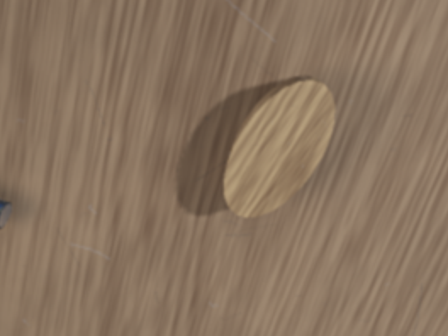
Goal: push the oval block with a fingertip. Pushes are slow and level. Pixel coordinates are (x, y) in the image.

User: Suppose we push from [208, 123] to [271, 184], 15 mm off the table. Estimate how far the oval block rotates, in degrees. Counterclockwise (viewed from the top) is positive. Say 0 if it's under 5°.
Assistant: 52
